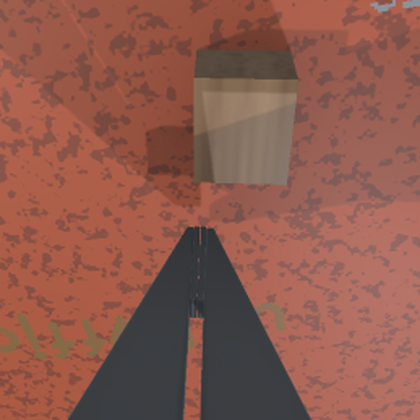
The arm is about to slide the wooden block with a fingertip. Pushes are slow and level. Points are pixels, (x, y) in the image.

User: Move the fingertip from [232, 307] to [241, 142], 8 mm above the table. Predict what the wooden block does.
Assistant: It slides along with almost no turn.
